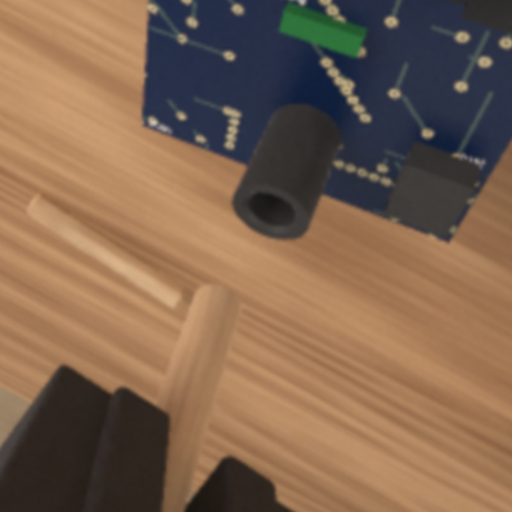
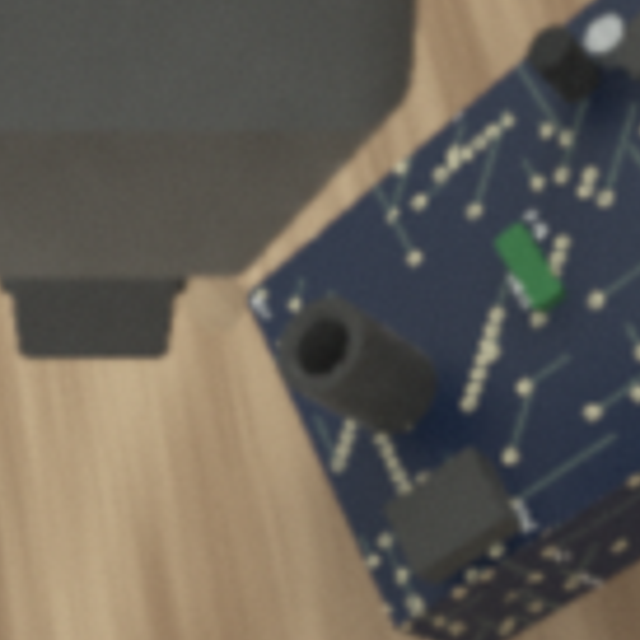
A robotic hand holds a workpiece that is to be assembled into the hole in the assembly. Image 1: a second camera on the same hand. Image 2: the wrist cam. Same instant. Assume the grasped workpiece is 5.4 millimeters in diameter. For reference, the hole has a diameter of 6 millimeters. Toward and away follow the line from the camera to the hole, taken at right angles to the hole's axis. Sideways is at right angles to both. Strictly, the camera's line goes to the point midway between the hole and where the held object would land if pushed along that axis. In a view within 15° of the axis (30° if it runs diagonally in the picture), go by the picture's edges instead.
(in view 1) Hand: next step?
Swing the workpiece's tail end 5 degrees to the left and 13 degrees further from the camera, pivoting on its tip. Shift the workpiece 0.001 m to the right and 0.003 m nearer to the camera. Then push it straight in.
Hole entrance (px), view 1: x=270, y=213
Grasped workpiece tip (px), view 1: x=219, y=297
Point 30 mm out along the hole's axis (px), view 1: x=164, y=454
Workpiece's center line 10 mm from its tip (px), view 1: x=196, y=369
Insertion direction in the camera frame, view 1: [0.37, -0.66, 0.65]
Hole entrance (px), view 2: x=319, y=345
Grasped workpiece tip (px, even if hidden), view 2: x=223, y=309
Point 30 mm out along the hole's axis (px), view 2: x=114, y=221
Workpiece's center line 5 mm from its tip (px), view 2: x=201, y=286
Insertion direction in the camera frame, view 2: [0.66, 0.19, 0.72]
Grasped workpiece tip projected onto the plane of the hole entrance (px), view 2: x=292, y=349
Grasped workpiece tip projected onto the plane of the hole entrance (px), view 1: x=254, y=221
